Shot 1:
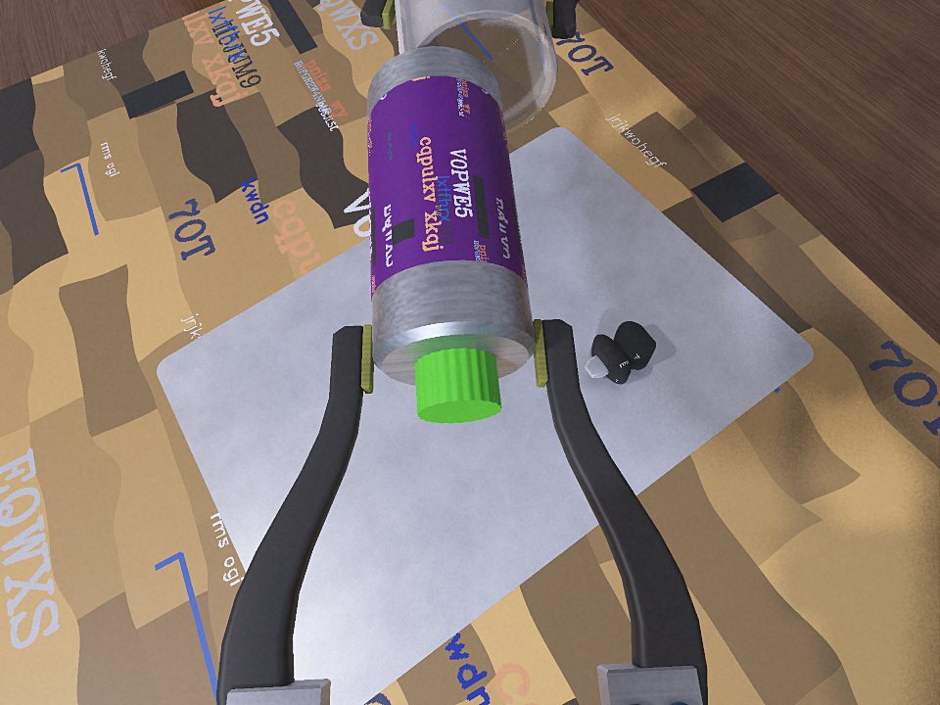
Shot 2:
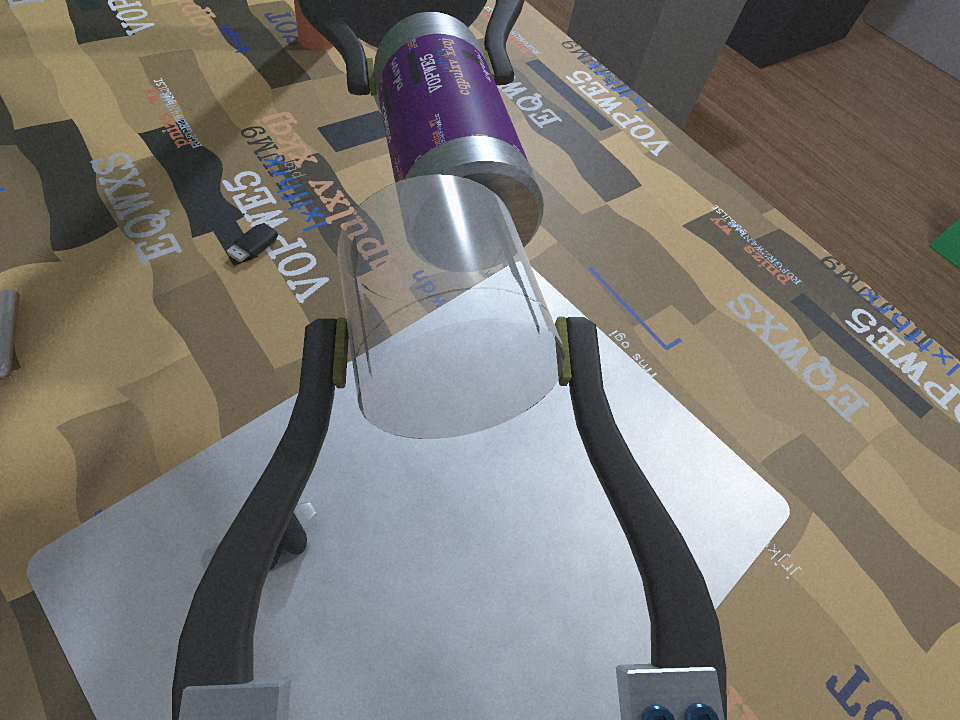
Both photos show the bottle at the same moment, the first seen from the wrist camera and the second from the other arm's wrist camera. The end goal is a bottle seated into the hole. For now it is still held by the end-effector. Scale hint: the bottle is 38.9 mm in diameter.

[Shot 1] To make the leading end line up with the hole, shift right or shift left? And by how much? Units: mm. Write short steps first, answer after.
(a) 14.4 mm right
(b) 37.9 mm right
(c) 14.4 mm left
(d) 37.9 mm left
Leading end at [433, 100], hole at [480, 85]
Gap along the axis ≈ 4.8 mm
Pushed straight in, it lands at [432, 88]
Its miss has a component of 48.2 px left
Scale that way ≈ 3.34 px/mm
Offset = 48.2 / 3.34 = 14.4 mm
So: a

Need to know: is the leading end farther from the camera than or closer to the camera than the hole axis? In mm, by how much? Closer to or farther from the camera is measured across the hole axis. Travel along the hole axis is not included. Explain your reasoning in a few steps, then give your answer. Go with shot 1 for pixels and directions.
Shot 1: leading end at [433, 100], hole at [480, 85]
Shot 2: leading end at [476, 227], hole at [427, 248]
Let g be the gap along the axis, d the offset away from shot 1's camera, and s the offset to the right in shot 1
s ≈ -14.4 mm
In shot 1 it looks 1.3 mm out along the axis: 0.68 g + 0.74 d + 0.04 s = 1.3
In shot 2 it looks 2.3 mm out along the axis: 0.7 g - 0.69 d + 0.17 s = 2.3
Solving: g = 4.9 mm, d = -1.9 mm
So: 1.9 mm closer

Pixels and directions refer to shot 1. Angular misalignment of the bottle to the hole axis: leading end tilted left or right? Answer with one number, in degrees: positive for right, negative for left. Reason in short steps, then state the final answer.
Leading end at [433, 100]
50 mm back along its center line: [445, 244]
If it were straight, that would be at [451, 243]
The difference has a component of 5.7 px left
At about 3.82 px/mm, that's 5.7 / 3.82 = 1.5 mm
Its tail end leans asin(1.5 / 50) = 2° that way, so its leading end points right
So: 2
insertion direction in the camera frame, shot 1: [-0.12, -0.92, 0.37]
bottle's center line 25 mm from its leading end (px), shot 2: [459, 170]
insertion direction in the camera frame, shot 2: [0.24, 0.80, -0.54]
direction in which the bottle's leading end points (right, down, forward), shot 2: [0.21, 0.81, -0.55]
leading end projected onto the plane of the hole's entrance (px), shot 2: [481, 239]
